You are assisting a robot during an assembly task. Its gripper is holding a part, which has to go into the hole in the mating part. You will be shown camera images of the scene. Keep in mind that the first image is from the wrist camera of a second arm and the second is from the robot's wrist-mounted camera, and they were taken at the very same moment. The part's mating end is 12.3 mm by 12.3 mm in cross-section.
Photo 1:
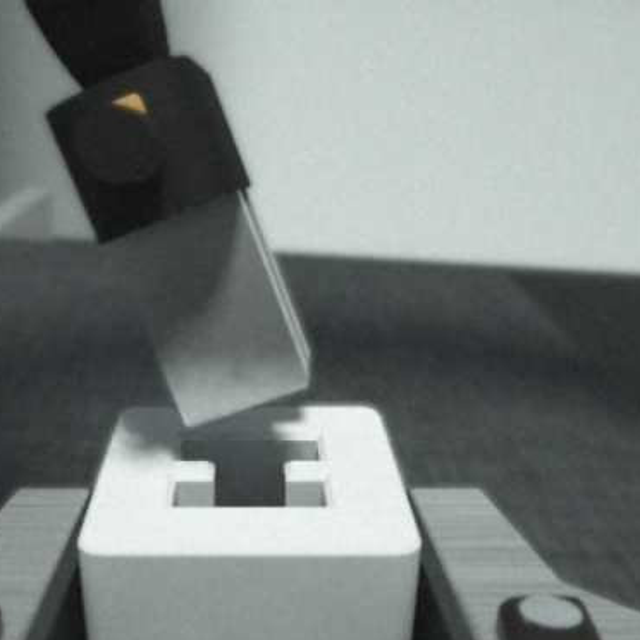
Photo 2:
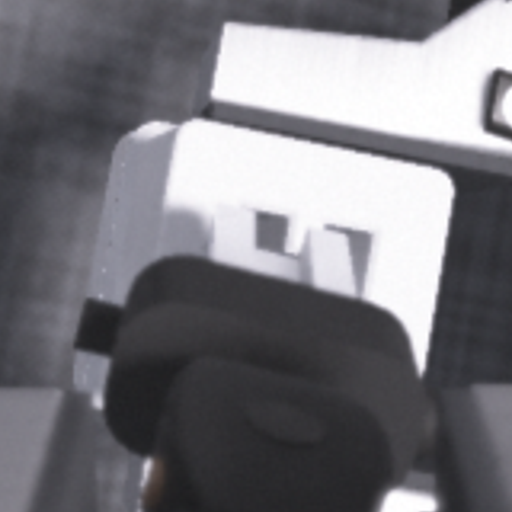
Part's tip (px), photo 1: (253, 392)
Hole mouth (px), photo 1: (249, 466)
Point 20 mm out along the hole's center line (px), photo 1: (249, 263)
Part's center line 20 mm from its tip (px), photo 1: (176, 198)
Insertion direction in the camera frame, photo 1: [0.00, 0.91, 0.42]
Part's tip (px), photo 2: (264, 276)
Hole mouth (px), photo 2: (297, 289)
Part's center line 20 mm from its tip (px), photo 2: (264, 358)
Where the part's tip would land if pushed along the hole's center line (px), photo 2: (249, 276)
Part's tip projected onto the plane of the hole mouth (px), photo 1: (253, 443)

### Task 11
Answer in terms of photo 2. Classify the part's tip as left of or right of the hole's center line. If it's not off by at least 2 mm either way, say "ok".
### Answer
Left

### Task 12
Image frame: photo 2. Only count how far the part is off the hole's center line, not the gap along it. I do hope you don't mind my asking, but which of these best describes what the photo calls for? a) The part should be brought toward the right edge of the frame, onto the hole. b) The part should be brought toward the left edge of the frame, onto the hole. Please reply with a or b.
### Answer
a

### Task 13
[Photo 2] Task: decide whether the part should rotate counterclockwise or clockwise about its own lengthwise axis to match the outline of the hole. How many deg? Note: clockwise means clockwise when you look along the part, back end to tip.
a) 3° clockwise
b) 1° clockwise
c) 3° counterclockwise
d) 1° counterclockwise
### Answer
c

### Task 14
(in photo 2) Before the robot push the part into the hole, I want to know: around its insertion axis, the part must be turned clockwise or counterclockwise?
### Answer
Counterclockwise

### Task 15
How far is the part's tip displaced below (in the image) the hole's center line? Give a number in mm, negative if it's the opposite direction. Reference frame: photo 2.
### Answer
-1.3

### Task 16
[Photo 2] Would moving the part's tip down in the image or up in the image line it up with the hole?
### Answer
Down

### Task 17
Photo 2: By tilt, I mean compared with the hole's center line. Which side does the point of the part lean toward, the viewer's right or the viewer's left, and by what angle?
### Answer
The viewer's right, 14°

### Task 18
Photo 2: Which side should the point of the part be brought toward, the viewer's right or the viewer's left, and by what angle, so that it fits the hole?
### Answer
The viewer's left, 14°

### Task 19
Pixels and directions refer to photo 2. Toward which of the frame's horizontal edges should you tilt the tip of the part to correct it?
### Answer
Toward the bottom edge

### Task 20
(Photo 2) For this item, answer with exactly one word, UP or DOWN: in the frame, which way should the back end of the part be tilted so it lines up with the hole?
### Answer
UP
